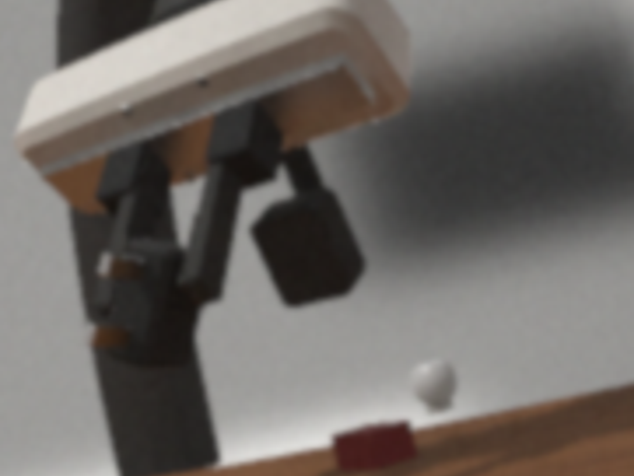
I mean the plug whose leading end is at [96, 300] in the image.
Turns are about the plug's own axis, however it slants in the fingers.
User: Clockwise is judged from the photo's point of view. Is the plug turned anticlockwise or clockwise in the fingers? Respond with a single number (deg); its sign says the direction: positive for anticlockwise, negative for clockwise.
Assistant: -27

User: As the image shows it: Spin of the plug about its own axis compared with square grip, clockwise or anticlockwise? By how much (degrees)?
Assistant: clockwise, 27°

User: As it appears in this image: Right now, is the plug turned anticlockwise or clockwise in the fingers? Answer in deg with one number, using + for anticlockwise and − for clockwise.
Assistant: -27

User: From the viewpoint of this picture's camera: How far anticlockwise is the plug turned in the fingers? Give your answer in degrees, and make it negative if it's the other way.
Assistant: -27
